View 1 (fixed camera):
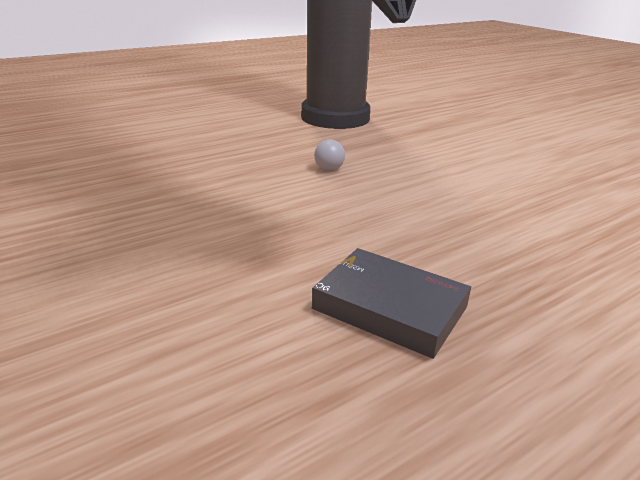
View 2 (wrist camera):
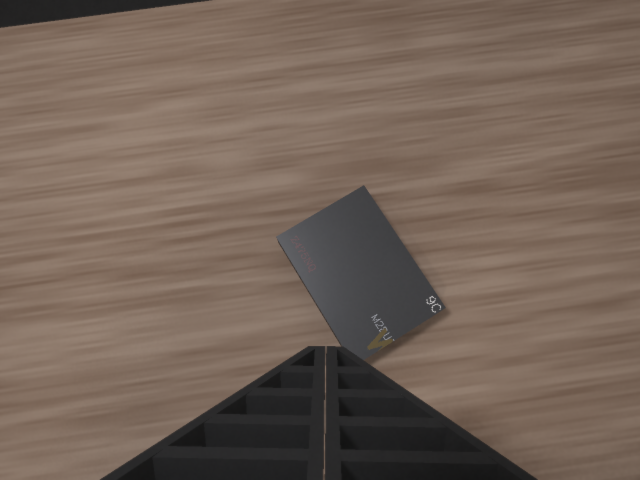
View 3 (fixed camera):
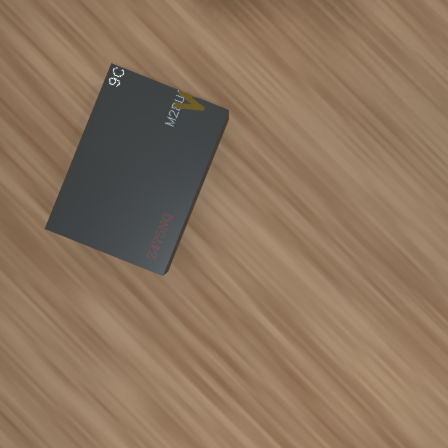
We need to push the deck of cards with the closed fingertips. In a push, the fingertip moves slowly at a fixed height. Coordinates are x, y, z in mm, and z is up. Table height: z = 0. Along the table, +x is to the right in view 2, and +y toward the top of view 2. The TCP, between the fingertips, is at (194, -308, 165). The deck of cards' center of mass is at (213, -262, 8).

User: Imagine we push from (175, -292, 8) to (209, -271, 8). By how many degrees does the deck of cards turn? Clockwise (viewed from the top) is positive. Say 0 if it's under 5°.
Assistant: -19
